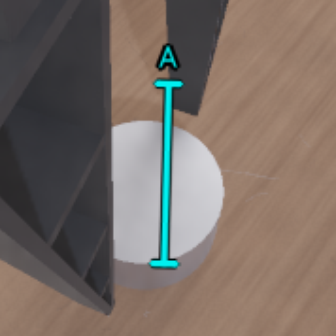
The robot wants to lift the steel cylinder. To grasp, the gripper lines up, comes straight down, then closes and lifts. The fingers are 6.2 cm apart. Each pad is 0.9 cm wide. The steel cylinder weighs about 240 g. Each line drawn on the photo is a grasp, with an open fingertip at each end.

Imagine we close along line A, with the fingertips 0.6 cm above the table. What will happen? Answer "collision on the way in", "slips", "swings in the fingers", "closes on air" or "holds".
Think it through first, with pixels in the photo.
Open fingertips: (164, 263) and (168, 83)
Way in: a finger hits the steel cylinder at (147, 255).
Answer: collision on the way in
